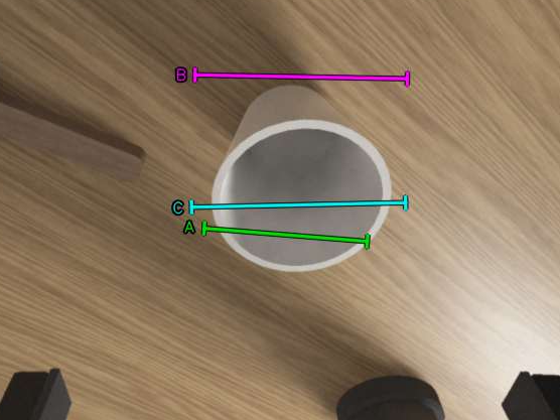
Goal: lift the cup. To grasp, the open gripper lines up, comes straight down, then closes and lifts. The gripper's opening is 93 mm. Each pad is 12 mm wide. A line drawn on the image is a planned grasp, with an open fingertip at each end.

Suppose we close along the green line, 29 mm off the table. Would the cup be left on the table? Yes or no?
Yes
